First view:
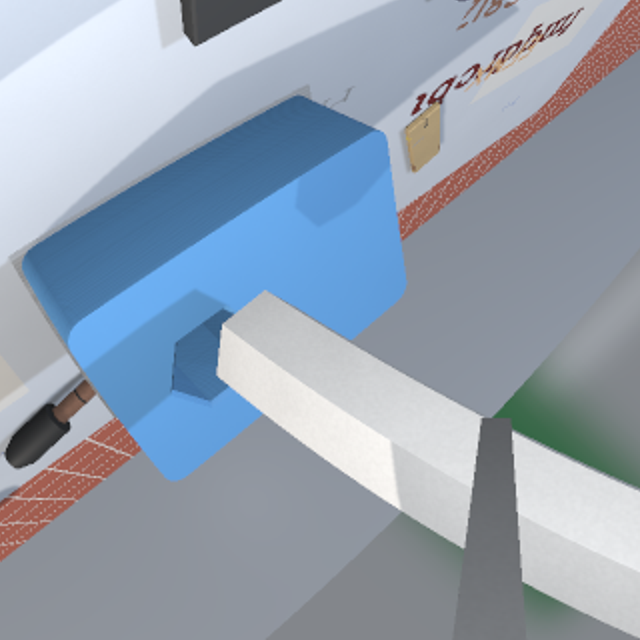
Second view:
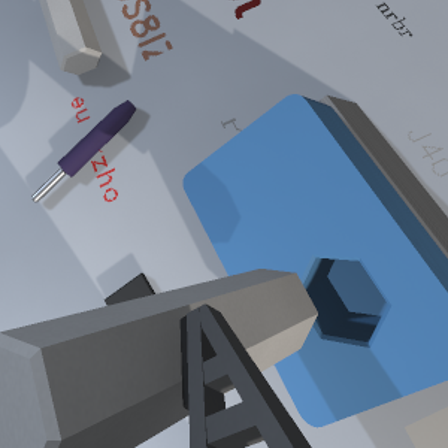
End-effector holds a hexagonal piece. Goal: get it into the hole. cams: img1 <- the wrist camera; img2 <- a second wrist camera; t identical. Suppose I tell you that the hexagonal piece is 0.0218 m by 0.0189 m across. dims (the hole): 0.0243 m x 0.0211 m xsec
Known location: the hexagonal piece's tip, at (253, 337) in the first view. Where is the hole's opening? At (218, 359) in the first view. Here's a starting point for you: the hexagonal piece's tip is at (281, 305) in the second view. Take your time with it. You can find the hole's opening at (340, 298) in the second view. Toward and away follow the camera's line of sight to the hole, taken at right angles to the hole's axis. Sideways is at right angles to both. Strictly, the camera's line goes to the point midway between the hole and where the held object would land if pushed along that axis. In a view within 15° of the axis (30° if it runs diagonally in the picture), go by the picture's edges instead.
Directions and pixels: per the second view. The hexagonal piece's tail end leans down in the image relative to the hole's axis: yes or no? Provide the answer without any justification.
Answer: No
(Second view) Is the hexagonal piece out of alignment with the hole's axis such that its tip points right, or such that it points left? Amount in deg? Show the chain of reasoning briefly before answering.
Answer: Tip at (281, 305)
50 mm back along its center line: (169, 351)
If it were straight, that would be at (180, 366)
The difference has a component of 12.5 px left
At about 4.37 px/mm, that's 12.5 / 4.37 = 2.9 mm
Its tail end leans asin(2.9 / 50) = 3° that way, so its tip points right
Final answer: Right, 3°
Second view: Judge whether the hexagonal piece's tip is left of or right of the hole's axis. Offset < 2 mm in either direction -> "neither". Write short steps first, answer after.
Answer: Tip at (281, 305), hole at (340, 298)
Gap along the axis ≈ 11.4 mm
Pushed straight in, it lands at (296, 296)
Its miss has a component of 44.2 px left
Scale that way ≈ 3.51 px/mm
Offset = 44.2 / 3.51 = 12.6 mm
Final answer: Left
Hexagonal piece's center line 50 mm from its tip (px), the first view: (468, 474)
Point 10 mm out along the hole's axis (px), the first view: (245, 385)
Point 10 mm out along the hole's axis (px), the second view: (329, 307)
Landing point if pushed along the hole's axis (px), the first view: (221, 309)
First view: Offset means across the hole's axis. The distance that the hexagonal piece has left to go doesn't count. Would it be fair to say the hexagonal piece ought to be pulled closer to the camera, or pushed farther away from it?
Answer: pushed
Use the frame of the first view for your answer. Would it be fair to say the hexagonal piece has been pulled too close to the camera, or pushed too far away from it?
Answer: pulled
